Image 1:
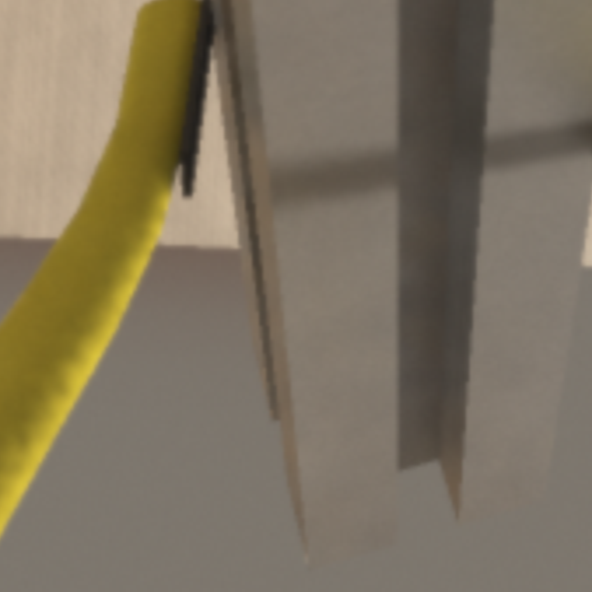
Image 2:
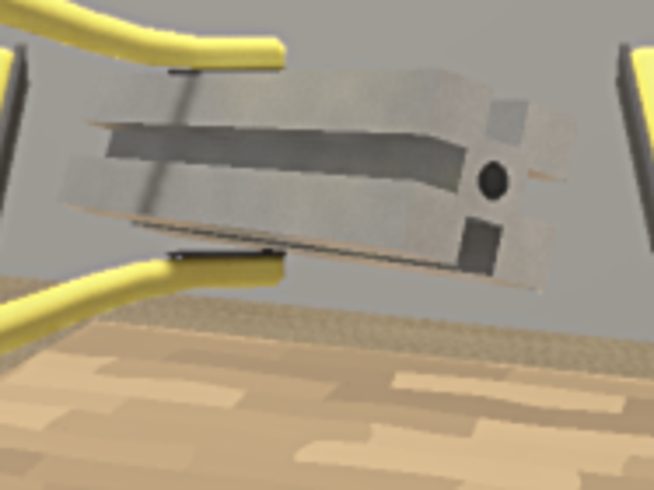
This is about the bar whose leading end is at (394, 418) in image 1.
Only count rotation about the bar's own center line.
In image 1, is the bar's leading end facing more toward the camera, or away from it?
Away
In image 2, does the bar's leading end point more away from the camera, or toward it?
Toward
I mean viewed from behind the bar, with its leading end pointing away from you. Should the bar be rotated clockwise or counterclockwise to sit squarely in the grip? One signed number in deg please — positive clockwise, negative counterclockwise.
16
